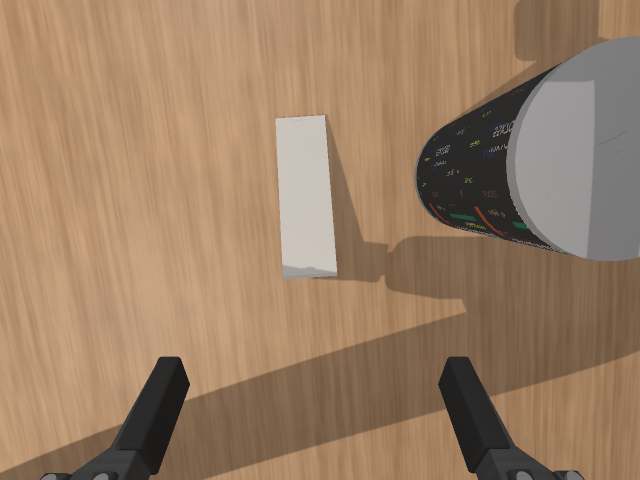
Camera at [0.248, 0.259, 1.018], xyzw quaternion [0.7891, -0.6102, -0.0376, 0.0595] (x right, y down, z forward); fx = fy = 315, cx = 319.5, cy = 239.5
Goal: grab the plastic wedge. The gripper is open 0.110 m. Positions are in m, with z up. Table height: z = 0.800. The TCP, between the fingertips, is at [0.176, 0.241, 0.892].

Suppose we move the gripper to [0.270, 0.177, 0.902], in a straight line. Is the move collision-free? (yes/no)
no
